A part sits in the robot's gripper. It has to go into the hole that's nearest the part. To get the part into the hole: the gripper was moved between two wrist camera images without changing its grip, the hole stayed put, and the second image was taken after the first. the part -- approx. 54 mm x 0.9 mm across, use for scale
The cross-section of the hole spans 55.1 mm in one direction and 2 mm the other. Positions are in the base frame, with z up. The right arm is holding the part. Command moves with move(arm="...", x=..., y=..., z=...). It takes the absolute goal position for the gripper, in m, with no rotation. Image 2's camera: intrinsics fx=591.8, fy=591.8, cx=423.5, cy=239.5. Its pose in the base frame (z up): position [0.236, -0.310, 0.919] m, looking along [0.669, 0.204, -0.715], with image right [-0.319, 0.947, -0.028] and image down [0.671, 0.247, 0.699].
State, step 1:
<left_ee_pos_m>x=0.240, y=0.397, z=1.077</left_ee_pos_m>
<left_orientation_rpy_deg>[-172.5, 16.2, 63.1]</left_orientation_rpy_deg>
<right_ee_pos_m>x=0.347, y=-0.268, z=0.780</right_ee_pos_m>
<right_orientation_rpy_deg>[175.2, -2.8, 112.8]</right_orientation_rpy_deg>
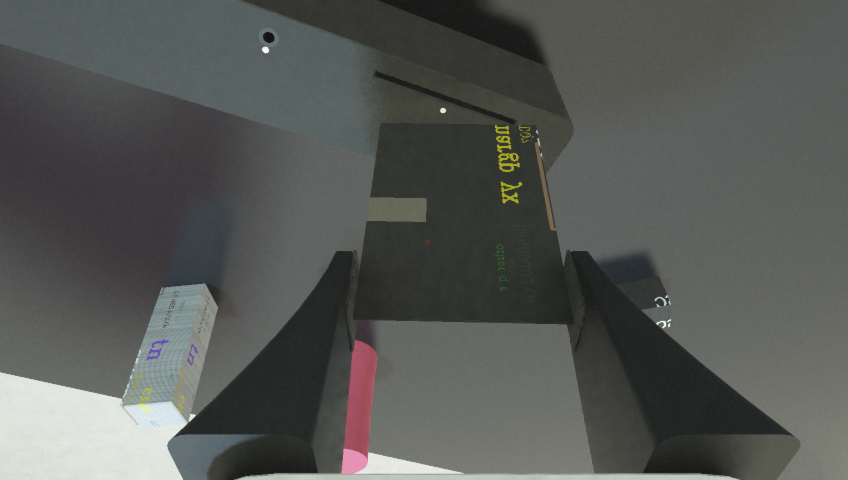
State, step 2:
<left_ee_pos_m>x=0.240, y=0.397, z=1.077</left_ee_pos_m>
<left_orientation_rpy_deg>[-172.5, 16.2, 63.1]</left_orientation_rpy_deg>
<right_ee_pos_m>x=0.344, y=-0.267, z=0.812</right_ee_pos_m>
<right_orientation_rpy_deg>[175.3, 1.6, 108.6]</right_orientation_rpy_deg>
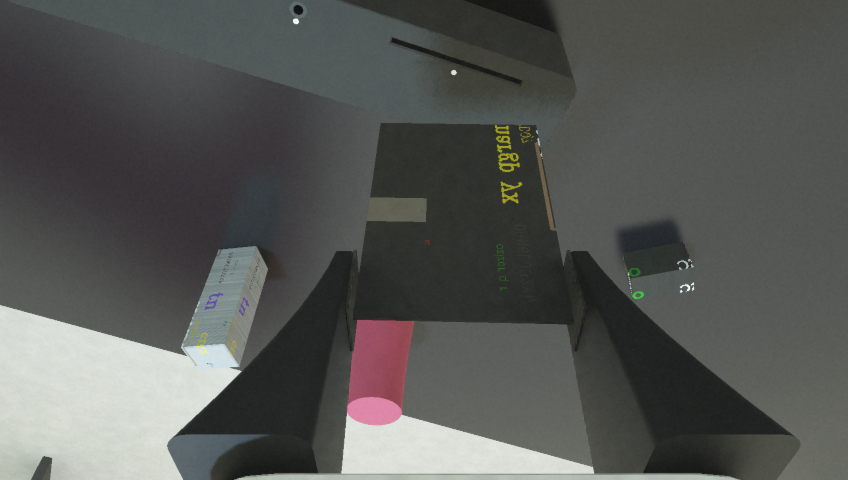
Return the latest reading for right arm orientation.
[175.3, 1.6, 108.6]
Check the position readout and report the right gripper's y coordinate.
-0.267
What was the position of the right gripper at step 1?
x=0.347, y=-0.268, z=0.780
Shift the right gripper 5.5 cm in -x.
move(arm="right", x=0.289, y=-0.267, z=0.812)
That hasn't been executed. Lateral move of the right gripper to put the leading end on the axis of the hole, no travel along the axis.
move(arm="right", x=0.343, y=-0.267, z=0.812)
